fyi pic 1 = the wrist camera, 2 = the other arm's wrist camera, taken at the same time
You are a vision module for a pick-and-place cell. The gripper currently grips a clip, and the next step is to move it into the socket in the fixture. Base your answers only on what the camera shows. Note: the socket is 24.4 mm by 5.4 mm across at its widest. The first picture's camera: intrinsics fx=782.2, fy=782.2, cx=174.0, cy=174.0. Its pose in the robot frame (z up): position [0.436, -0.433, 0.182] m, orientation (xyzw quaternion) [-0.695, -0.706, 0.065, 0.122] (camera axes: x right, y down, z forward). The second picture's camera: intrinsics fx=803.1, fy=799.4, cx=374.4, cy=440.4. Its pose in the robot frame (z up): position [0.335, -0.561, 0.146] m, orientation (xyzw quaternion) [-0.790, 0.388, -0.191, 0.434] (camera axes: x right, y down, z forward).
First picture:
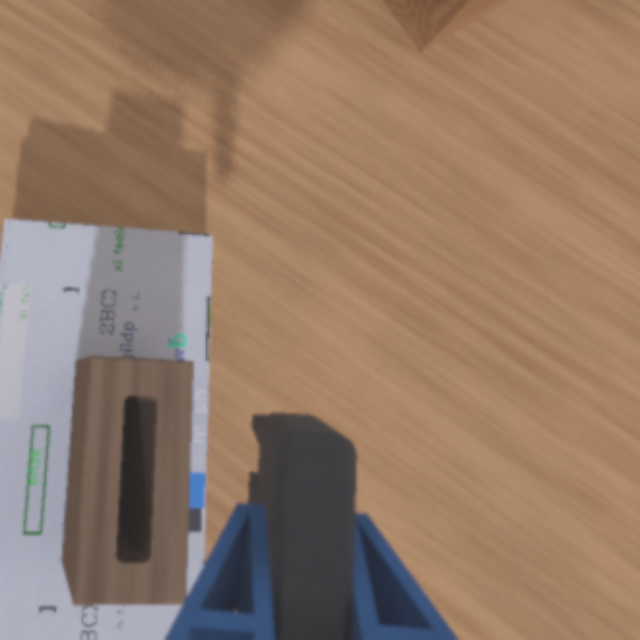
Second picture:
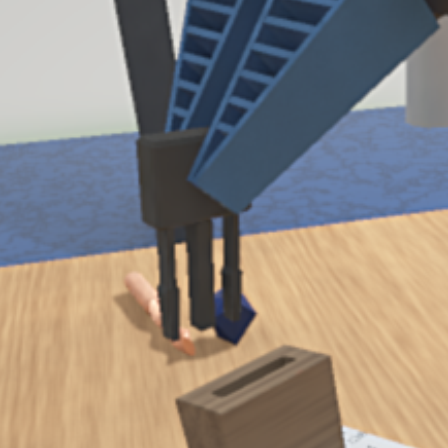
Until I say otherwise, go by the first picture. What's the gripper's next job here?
Swing the clip's tail end 12 degrees to the right and 4 degrees toward the top of the picture, pivoting on its tip. Shift the clip 17 mm to the left and 1 mm toward the top of the picture. Then push it straight in.
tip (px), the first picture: (263, 488)
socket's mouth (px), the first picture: (137, 477)
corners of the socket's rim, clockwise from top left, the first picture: (124, 395), (157, 396), (150, 562), (115, 563)
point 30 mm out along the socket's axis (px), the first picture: (175, 505)
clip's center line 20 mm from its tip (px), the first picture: (278, 521)
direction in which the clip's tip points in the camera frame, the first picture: [0.02, 0.19, 0.98]
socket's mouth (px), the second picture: (254, 375)
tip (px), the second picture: (202, 327)
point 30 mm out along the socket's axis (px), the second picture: (229, 255)
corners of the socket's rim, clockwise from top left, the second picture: (208, 393), (283, 355), (298, 359), (223, 398)
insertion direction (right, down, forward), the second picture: [0.12, 0.87, 0.48]
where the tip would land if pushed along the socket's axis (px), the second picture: (211, 362)
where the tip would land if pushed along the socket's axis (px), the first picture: (244, 480)
